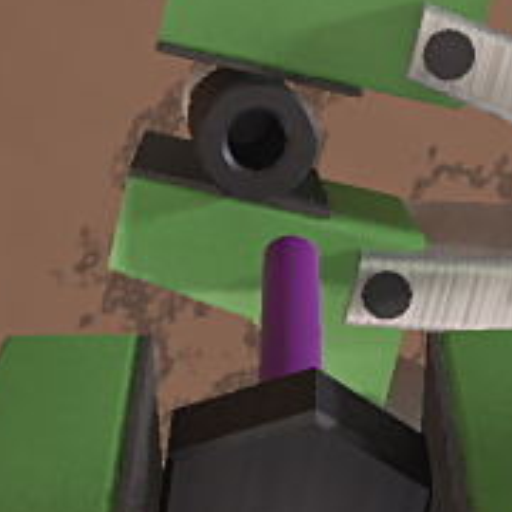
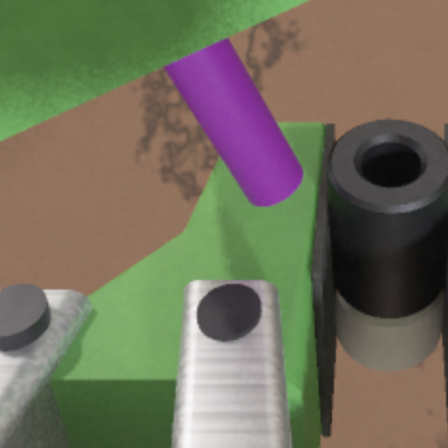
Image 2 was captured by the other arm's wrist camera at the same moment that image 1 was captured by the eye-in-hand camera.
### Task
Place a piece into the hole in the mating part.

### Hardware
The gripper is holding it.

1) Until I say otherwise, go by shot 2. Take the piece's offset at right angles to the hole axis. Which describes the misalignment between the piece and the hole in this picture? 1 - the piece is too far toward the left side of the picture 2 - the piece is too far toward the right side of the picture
1
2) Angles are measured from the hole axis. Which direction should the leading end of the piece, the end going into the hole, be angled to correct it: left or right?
left
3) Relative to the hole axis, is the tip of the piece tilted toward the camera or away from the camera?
Toward
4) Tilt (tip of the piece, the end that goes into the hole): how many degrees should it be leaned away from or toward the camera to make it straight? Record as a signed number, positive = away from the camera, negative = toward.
5°
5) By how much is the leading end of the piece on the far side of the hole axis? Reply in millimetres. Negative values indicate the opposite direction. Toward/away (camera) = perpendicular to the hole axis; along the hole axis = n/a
-4.0
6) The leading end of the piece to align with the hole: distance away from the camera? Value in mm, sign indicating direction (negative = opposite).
4.0
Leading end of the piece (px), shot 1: (290, 258)
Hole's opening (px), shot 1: (257, 142)
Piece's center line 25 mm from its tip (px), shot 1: (291, 465)
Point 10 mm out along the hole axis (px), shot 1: (271, 165)
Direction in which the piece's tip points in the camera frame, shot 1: [0.00, -0.51, 0.86]
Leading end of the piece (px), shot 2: (274, 182)
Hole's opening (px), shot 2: (390, 159)
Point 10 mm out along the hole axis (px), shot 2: (391, 68)
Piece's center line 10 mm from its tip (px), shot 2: (217, 87)
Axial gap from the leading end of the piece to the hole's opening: 2.3 mm
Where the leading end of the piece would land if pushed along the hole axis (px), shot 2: (277, 203)
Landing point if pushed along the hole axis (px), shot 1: (286, 251)
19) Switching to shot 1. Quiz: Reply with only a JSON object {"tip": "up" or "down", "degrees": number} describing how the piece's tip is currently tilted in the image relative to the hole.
{"tip": "up", "degrees": 19}
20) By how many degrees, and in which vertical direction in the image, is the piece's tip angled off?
19° up
